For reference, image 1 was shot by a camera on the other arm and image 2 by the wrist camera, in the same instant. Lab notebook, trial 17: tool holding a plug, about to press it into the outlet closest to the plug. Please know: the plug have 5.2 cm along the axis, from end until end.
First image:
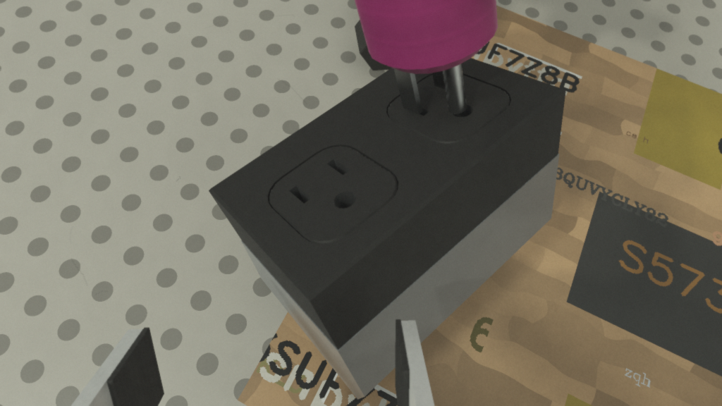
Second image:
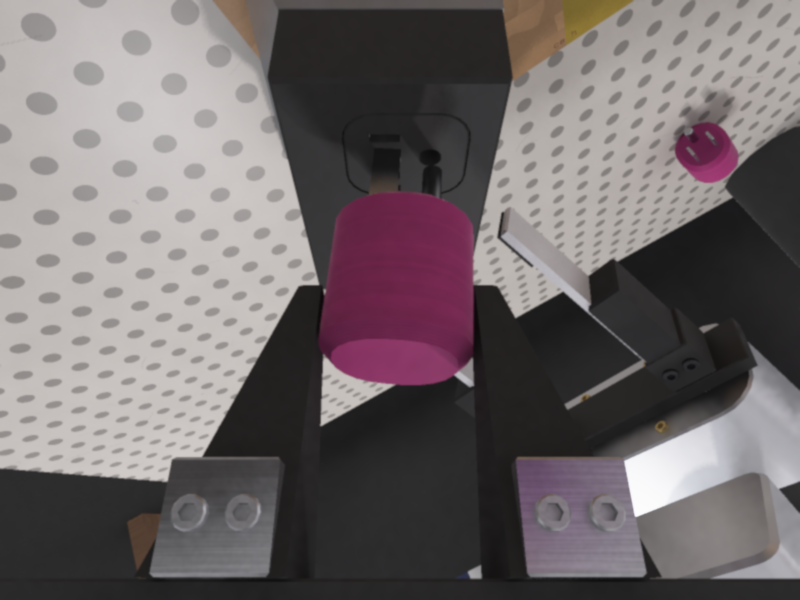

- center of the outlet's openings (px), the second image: (406, 157)
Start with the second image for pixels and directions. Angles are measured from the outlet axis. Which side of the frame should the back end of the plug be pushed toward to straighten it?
Right
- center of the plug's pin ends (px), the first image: (442, 104)
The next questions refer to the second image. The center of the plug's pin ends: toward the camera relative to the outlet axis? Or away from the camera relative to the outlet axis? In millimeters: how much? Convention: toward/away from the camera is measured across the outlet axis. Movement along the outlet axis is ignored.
away, 2.4 mm
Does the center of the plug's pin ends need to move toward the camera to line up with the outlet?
yes
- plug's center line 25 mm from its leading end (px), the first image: (427, 16)
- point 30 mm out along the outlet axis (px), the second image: (407, 260)
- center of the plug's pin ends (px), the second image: (408, 169)
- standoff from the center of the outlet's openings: 1.6 mm
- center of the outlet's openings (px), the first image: (446, 103)
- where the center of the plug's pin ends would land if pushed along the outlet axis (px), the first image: (442, 108)
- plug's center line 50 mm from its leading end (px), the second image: (395, 355)
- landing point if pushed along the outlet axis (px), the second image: (408, 164)
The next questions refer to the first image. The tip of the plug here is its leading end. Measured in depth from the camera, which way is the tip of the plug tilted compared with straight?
Toward the camera
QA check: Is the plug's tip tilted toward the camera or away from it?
The tip is tilted 3° toward the camera.
